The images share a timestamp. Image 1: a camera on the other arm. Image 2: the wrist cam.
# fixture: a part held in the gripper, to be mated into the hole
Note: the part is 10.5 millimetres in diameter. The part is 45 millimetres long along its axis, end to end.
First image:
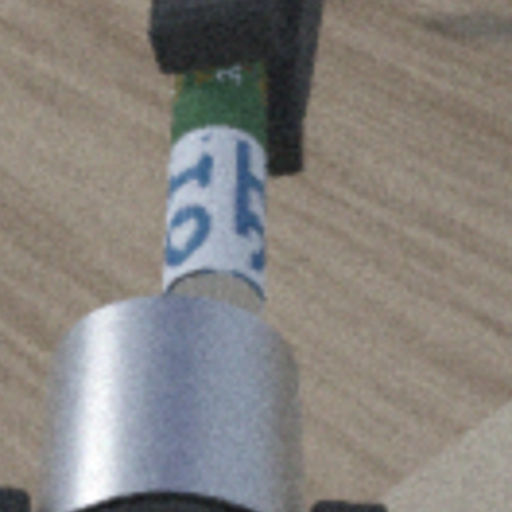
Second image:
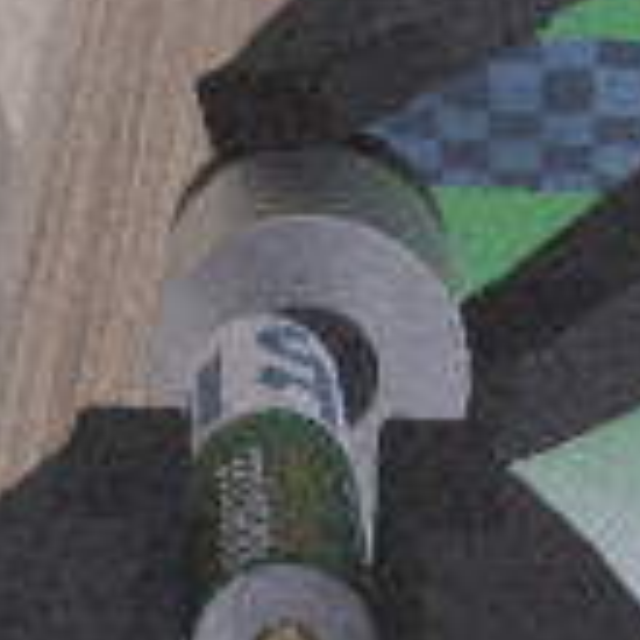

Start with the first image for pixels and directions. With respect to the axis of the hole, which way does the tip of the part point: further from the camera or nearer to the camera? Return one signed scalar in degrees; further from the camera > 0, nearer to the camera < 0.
3

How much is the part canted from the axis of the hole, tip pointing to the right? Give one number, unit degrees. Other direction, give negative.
-1

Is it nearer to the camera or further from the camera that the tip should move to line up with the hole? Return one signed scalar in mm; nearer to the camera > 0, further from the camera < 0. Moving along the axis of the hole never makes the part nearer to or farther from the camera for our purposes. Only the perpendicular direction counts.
2.3

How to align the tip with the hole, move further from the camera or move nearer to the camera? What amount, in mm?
2.3 mm nearer
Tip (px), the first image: (213, 304)
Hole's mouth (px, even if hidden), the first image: (174, 379)
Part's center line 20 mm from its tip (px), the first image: (217, 163)
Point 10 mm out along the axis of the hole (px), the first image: (177, 302)
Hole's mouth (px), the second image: (305, 375)
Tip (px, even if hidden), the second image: (260, 387)
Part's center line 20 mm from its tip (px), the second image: (270, 489)
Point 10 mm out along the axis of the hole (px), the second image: (304, 421)
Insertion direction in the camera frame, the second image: [0.00, -0.19, 0.98]
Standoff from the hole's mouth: 11.9 mm
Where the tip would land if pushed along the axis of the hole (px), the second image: (264, 333)
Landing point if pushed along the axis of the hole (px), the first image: (212, 395)

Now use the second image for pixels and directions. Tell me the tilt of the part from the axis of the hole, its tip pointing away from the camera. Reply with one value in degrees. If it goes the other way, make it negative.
1
